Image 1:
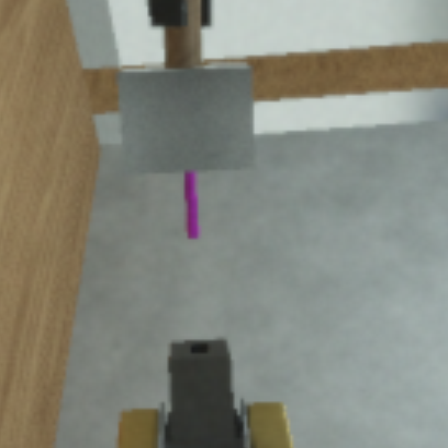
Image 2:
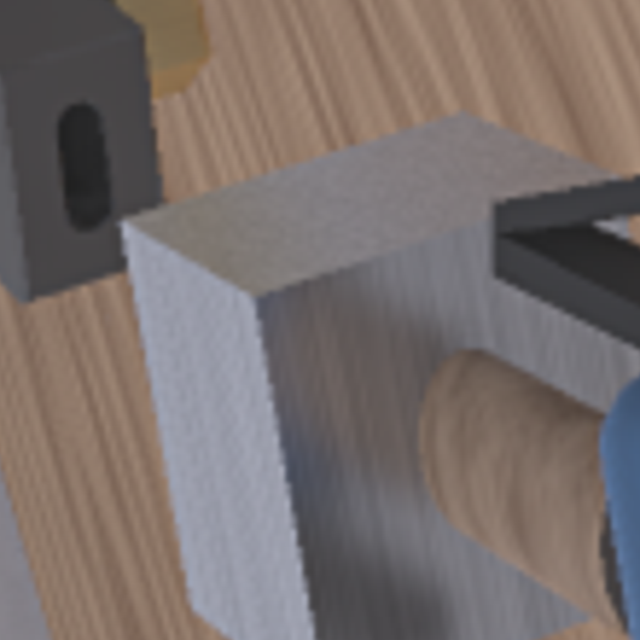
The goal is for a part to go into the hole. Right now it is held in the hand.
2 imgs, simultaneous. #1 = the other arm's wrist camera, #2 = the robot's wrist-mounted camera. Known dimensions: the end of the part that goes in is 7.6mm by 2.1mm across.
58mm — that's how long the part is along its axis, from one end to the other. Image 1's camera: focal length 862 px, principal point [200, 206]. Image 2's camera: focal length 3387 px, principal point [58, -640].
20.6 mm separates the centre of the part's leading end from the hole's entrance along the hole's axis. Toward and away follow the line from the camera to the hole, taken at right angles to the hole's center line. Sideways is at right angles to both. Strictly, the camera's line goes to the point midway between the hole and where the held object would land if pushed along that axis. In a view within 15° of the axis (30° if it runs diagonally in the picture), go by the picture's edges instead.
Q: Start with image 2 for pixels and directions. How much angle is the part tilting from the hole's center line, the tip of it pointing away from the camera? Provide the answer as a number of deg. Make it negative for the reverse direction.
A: 7
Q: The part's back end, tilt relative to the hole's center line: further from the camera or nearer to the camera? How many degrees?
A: Nearer, 7°
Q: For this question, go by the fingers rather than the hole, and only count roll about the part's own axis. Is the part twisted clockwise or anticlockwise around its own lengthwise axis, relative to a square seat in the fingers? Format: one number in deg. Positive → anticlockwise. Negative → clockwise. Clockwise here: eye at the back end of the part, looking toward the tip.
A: 11
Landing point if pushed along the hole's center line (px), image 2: [86, 170]
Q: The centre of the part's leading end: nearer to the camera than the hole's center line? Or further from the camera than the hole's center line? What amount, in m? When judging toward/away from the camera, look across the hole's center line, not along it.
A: Further, 0.0002 m
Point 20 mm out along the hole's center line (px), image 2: [224, 289]
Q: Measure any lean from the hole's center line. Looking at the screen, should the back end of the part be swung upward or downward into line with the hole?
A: downward
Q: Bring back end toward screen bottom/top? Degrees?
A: Toward screen bottom, 5°
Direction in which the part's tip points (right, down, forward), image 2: [-0.38, 0.00, 0.93]
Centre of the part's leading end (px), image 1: [192, 234]
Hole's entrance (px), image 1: [199, 348]
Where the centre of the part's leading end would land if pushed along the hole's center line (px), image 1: [198, 348]
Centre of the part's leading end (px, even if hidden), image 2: [229, 296]
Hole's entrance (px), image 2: [85, 167]
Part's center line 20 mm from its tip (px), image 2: [390, 391]
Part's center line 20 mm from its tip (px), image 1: [187, 122]
